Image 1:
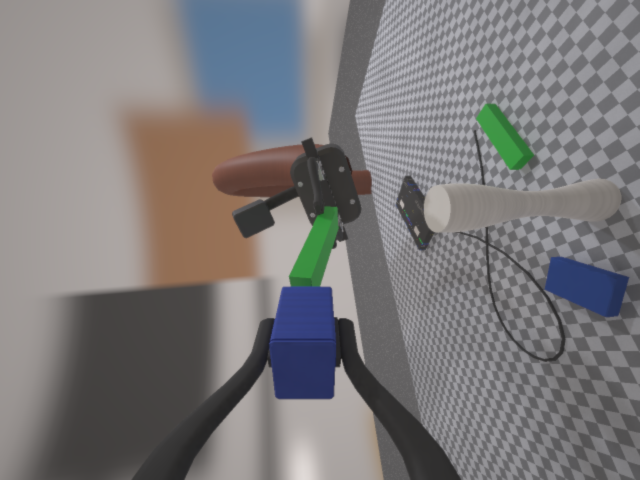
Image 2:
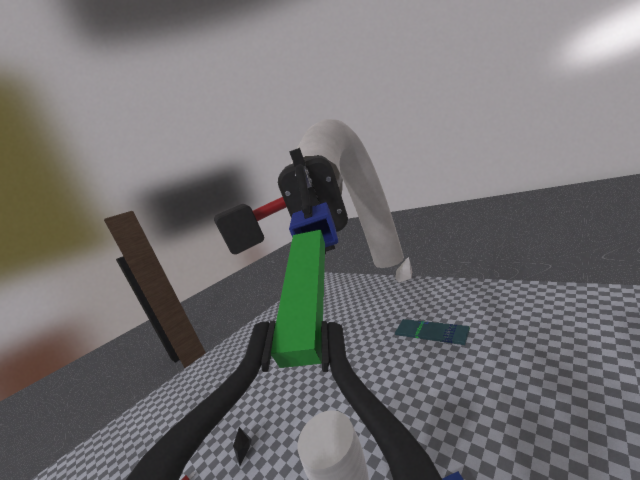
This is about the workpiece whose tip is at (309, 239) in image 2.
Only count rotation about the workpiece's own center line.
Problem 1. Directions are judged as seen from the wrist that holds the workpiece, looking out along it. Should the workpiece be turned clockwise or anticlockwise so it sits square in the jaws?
clockwise
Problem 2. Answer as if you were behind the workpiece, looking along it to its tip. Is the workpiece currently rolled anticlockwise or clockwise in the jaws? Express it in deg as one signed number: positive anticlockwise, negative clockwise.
16
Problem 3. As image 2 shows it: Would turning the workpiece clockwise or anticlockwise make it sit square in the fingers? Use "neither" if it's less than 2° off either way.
clockwise
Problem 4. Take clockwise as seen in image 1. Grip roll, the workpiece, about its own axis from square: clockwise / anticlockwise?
clockwise
